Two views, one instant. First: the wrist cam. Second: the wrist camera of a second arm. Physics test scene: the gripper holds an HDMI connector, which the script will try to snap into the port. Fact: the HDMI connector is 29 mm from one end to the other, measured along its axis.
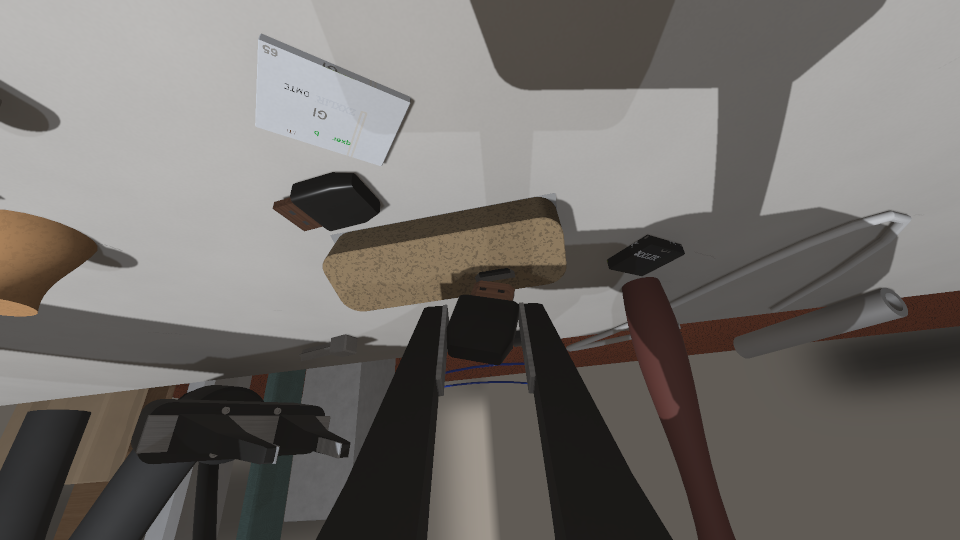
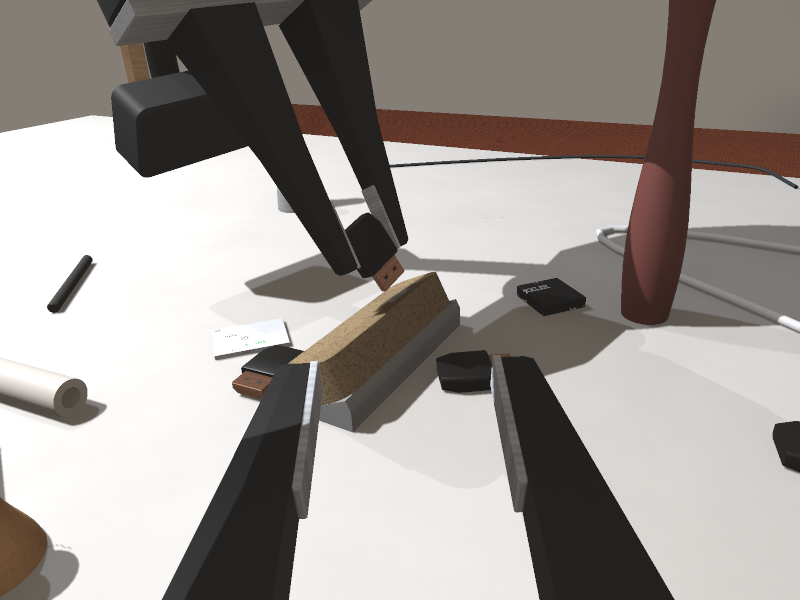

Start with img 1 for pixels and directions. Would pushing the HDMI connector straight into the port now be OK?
Not yet. Tilt the HDMI connector's back end 12° to the right and 3° toward the viewer, pivoting on its tip. Twist it 11° anticlockwise, as seen from its back end. Then guide it straight in.
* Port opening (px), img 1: [494, 275]
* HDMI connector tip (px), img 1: [494, 286]
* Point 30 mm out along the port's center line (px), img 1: [494, 338]
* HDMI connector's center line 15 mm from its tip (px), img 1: [485, 318]
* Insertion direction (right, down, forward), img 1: [0.03, -0.60, 0.80]
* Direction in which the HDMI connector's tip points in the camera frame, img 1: [0.23, -0.63, 0.75]
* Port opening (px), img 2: [398, 295]
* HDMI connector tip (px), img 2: [392, 281]
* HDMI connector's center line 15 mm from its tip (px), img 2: [373, 252]
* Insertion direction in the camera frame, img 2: [0.42, 0.89, 0.19]
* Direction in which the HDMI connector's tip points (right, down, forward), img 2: [0.51, 0.79, 0.34]
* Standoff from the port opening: 6.4 mm
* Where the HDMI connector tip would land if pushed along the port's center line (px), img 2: [398, 295]
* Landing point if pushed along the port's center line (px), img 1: [494, 275]
